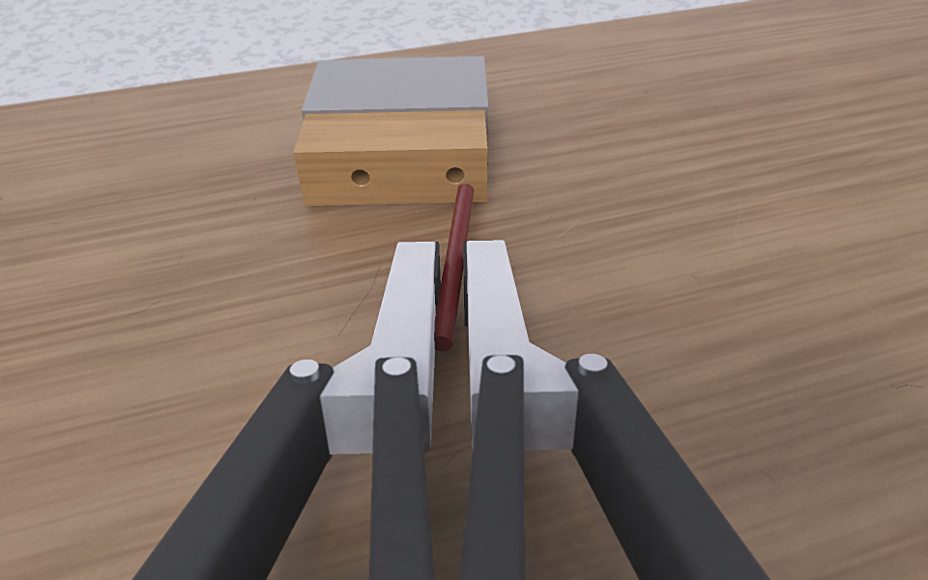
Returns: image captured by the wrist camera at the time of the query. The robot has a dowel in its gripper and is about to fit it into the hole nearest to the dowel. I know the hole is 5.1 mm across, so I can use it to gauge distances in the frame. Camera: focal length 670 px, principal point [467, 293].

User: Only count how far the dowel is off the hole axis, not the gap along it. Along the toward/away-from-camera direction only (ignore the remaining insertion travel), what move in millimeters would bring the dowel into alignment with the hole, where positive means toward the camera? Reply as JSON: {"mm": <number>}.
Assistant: {"mm": -2}
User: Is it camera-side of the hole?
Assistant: Yes.
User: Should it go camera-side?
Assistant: No.
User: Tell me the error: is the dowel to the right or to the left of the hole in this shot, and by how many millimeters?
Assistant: To the right, 3 millimeters
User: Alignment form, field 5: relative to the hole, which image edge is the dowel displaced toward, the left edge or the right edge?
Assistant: Right edge
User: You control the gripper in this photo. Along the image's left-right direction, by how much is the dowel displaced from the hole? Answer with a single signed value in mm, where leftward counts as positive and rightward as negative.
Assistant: -3 mm
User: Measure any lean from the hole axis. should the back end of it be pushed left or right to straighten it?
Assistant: right
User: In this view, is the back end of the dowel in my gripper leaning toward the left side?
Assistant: Yes
